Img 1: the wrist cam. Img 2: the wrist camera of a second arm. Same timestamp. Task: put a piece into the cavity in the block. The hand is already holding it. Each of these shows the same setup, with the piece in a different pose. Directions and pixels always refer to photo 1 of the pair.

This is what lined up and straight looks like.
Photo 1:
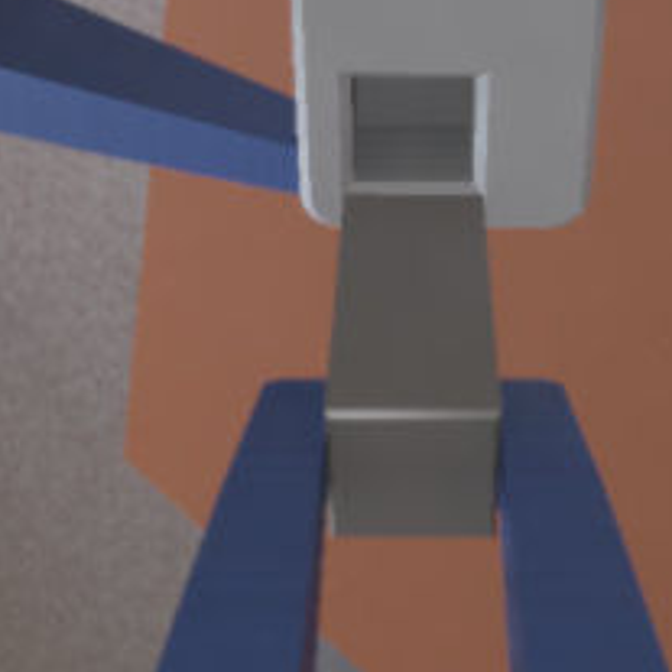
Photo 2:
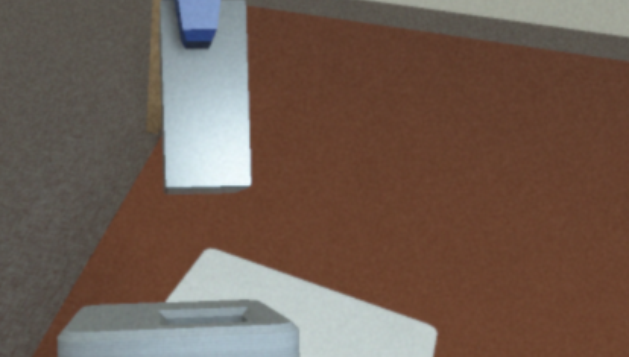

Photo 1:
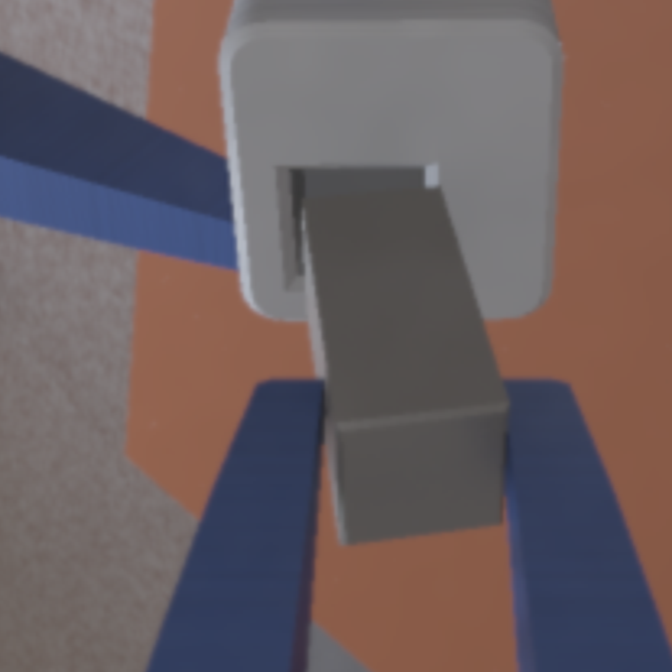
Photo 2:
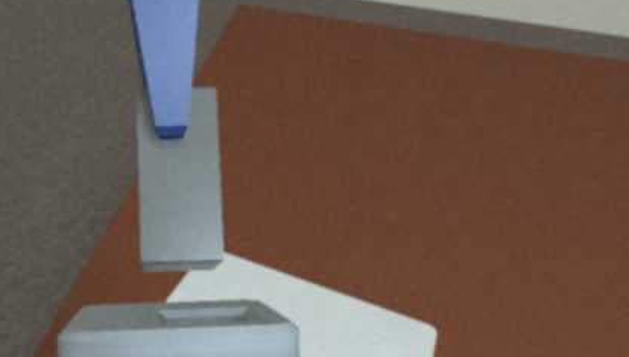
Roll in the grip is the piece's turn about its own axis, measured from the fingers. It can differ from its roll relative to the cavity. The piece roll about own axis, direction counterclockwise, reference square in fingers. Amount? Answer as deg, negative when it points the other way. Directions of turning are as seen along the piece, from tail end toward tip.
0.0

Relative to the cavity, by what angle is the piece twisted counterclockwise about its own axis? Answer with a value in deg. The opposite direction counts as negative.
-0.9

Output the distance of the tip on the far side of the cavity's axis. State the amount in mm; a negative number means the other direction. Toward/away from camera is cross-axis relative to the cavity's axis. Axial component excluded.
-5.2
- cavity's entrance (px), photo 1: (358,230)
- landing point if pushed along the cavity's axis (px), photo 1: (373,196)
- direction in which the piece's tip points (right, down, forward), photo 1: [-0.16, -0.48, 0.86]

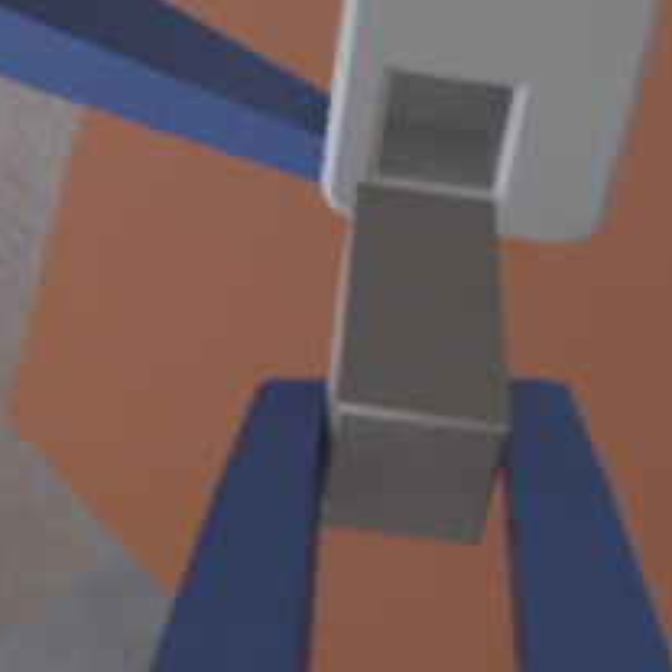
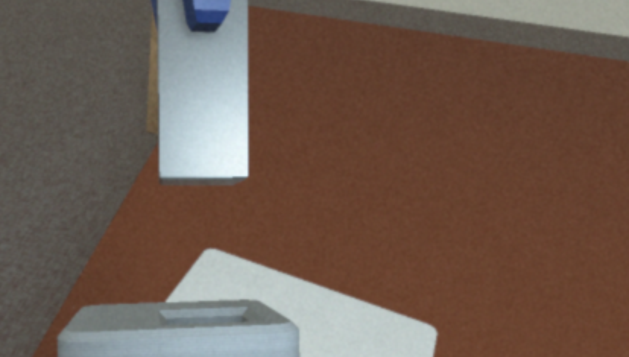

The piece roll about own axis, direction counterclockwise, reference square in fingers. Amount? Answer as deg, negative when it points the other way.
-9.1

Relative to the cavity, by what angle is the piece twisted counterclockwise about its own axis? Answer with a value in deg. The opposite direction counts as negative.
-0.6

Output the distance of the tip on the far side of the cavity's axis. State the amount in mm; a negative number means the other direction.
-1.9
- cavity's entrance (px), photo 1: (444,138)
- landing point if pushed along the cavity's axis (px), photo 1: (414,126)
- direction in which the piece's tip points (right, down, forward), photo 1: [0.02, -0.48, 0.88]

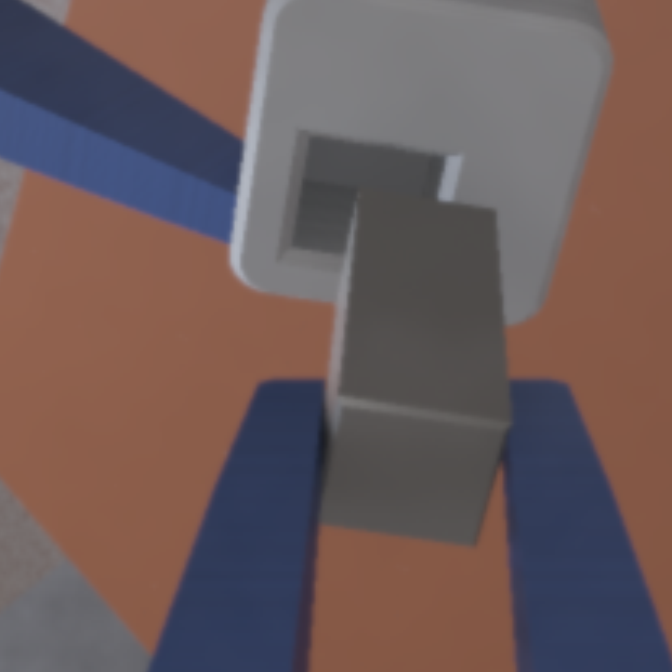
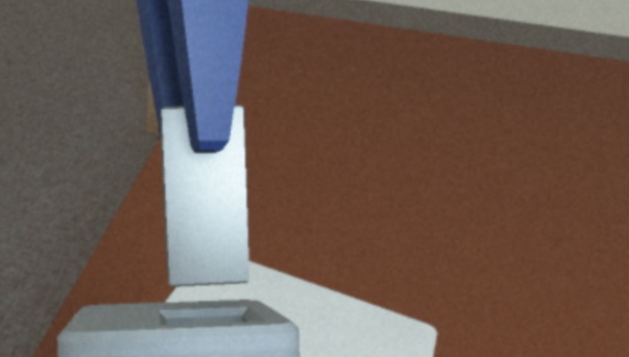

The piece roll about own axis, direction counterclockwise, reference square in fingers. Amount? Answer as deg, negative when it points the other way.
-10.3

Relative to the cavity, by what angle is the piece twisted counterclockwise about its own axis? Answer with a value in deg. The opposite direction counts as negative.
-0.1

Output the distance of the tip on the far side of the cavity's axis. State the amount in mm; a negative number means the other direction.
1.2
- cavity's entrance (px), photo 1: (367,210)
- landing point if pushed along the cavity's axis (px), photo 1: (415,220)
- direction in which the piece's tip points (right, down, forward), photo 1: [0.02, -0.45, 0.90]

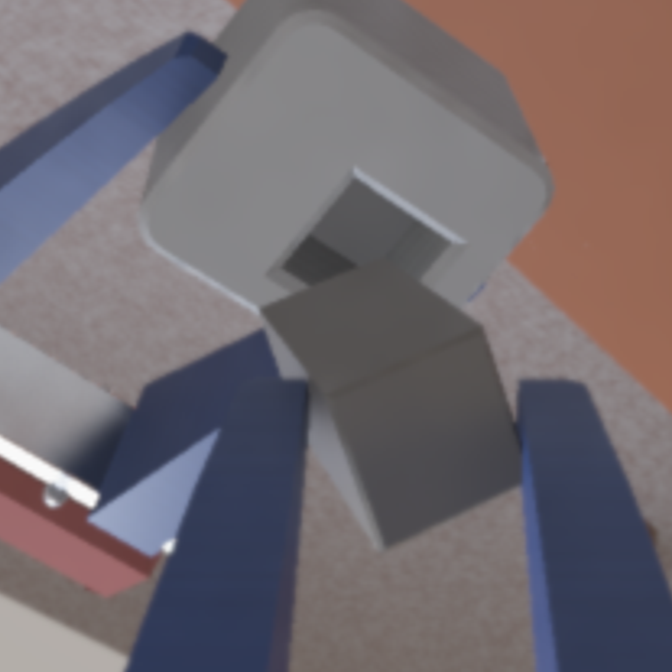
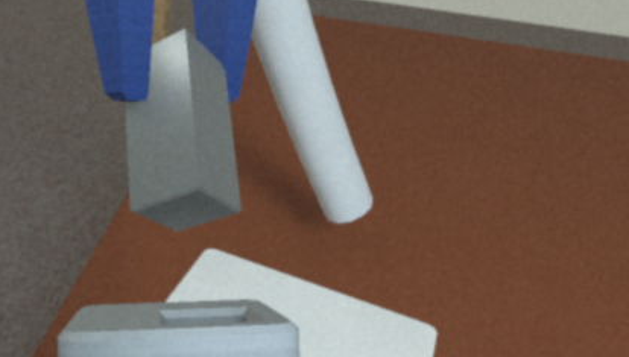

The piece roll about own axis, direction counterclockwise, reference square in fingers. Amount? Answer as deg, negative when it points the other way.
19.1

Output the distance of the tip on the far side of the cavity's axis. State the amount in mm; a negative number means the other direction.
-1.0
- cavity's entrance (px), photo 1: (367,260)
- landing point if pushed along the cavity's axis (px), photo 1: (335,257)
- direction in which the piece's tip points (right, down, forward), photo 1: [-0.29, -0.03, 0.96]
